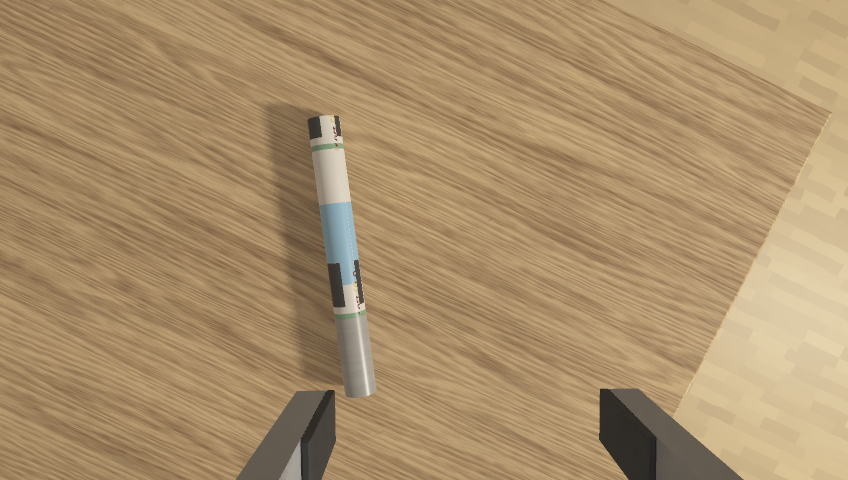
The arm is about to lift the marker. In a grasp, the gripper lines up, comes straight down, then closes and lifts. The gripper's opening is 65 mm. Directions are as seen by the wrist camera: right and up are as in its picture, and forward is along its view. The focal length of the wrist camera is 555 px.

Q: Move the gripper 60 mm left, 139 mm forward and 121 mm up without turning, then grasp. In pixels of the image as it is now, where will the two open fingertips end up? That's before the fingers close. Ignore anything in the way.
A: [259, 84] and [389, 83]

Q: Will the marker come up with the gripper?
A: No.

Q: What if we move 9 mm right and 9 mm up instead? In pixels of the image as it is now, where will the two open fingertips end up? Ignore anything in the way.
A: [370, 377] and [634, 376]

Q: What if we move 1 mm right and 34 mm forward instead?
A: [355, 380] and [566, 379]

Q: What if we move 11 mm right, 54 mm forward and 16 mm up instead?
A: [391, 319] and [580, 317]

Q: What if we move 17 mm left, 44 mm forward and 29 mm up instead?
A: [305, 282] and [504, 281]
